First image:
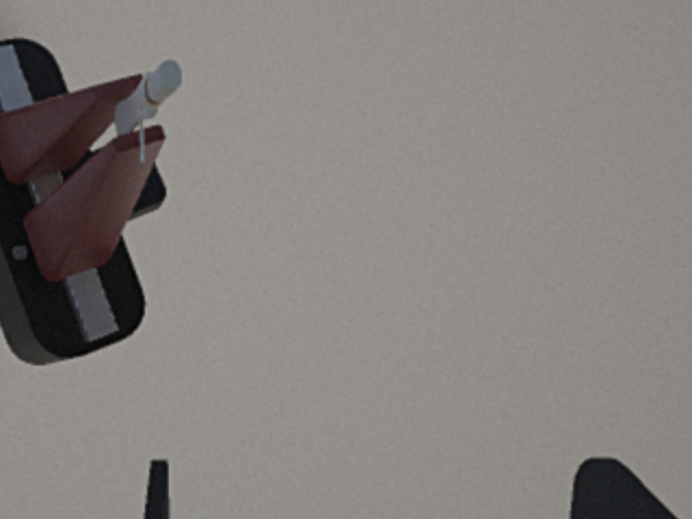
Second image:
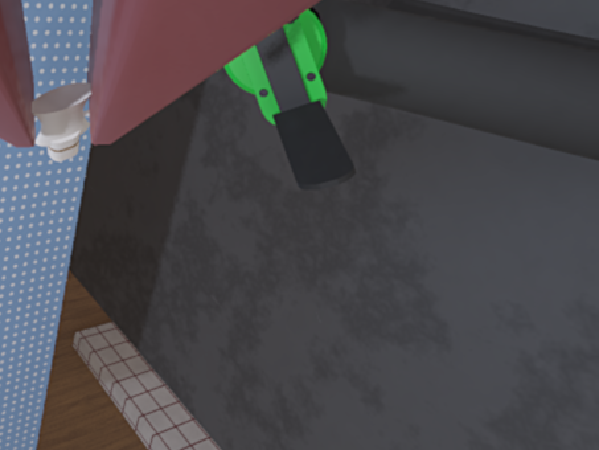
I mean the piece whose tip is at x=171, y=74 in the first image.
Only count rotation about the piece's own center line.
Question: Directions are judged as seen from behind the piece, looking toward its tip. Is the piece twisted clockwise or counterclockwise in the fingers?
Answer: Counterclockwise
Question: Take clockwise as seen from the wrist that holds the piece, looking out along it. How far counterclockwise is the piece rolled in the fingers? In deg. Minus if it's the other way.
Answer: 18
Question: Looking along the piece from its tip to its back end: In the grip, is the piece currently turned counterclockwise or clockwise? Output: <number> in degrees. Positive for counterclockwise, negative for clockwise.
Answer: -18
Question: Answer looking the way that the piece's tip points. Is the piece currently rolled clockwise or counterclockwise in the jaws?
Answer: Counterclockwise
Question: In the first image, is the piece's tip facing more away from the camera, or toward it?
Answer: Toward
